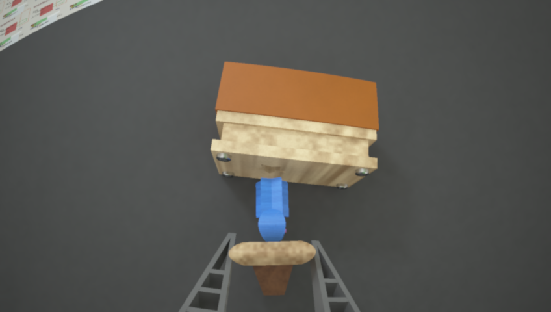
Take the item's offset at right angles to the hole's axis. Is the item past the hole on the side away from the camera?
No

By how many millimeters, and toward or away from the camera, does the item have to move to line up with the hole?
4.8 mm away from the camera.

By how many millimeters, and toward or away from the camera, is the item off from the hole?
4.8 mm toward the camera.

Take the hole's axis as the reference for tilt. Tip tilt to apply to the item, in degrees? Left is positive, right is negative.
-7°

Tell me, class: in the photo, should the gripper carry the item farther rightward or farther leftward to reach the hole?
It should carry it farther leftward.

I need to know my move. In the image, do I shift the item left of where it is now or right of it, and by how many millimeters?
Left of it, 0.9 mm

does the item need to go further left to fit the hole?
yes
